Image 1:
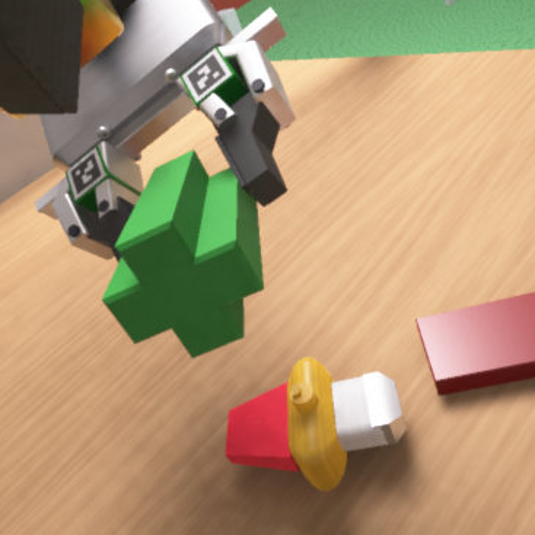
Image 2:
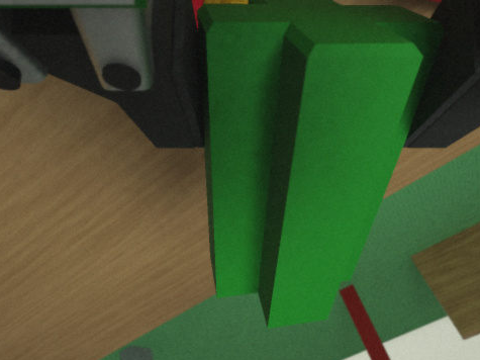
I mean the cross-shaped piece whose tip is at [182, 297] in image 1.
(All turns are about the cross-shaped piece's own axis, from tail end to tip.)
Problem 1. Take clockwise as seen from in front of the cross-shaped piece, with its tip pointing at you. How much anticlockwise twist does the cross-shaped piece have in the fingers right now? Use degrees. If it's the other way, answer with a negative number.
-10.9
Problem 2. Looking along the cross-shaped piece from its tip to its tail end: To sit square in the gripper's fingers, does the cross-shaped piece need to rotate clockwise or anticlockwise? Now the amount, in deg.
10.9° anticlockwise
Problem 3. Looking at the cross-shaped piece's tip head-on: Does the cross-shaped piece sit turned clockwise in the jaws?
yes
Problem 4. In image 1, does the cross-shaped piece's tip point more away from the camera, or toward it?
toward
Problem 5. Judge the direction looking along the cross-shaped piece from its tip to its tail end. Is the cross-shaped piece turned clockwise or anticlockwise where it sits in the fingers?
clockwise
